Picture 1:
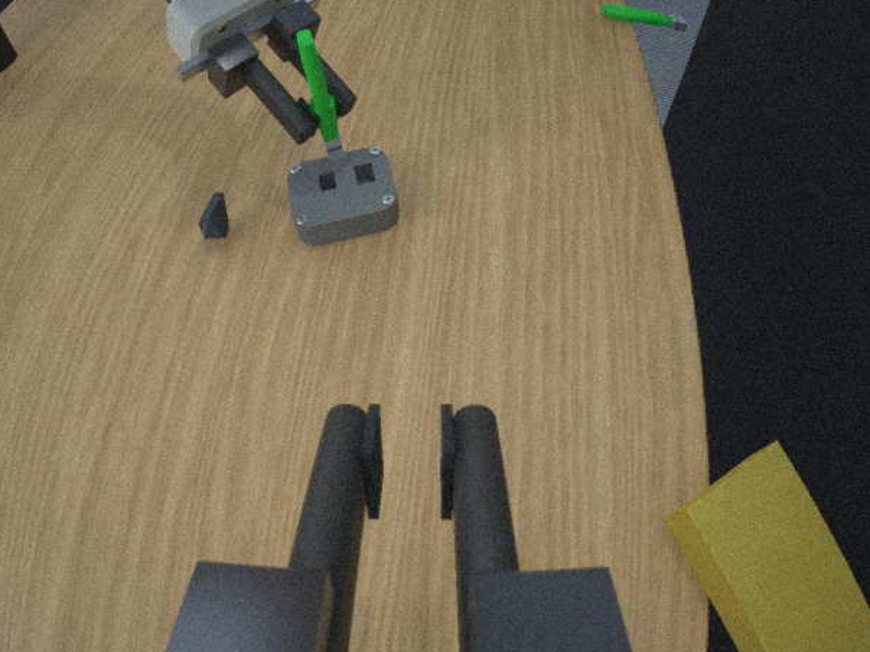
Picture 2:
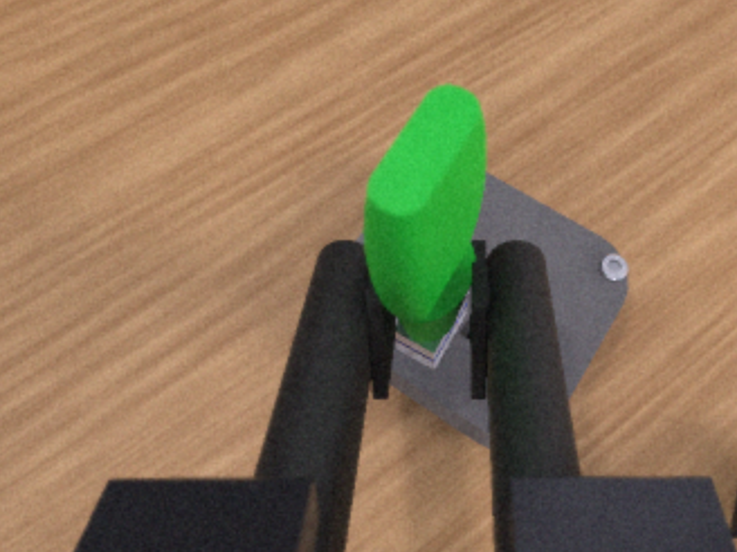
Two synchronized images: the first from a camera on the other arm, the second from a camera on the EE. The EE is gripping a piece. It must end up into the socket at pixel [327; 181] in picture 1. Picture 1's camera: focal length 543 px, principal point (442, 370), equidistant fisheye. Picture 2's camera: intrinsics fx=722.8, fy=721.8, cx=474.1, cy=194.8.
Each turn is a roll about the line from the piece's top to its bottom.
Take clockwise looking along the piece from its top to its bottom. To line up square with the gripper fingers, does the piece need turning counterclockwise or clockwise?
Counterclockwise

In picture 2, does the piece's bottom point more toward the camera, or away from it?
Away

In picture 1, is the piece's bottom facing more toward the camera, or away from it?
Away

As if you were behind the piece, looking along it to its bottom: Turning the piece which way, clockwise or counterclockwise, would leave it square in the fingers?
Counterclockwise

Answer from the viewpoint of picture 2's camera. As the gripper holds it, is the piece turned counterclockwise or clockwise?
Clockwise
